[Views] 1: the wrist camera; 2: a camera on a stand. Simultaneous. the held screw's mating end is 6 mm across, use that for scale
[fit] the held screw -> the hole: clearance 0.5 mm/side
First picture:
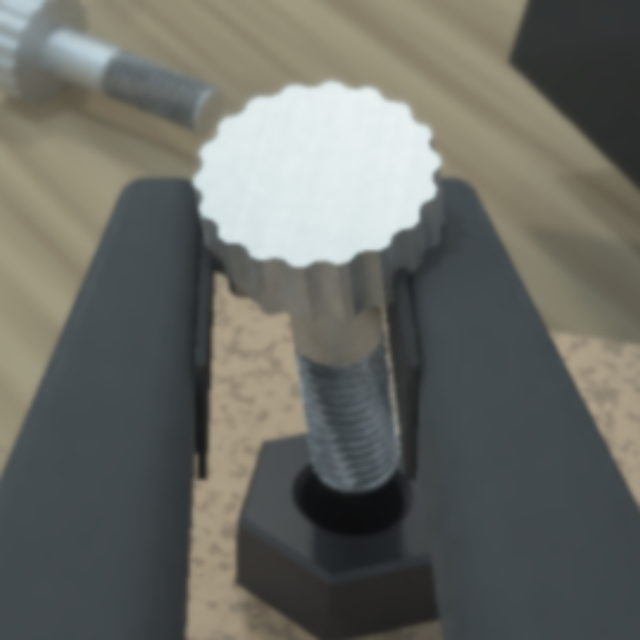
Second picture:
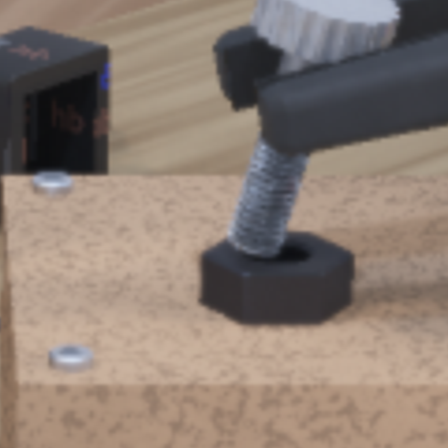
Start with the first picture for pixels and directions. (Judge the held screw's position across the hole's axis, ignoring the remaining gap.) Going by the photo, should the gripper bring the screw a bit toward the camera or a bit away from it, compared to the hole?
A bit toward the camera, 2.6 mm.

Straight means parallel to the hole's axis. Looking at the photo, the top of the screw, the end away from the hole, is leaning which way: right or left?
left

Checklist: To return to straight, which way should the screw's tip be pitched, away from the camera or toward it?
The tip should be pitched 13.6° toward the camera.
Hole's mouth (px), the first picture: (352, 493)
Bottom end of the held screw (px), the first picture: (355, 456)
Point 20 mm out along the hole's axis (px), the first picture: (367, 250)
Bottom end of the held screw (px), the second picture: (253, 243)
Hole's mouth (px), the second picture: (277, 250)
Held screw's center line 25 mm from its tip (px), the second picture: (322, 26)
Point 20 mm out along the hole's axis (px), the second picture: (283, 66)
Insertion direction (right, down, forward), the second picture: [0.00, 0.93, 0.36]
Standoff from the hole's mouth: 0.9 mm
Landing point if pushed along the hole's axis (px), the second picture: (252, 251)
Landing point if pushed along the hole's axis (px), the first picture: (355, 466)
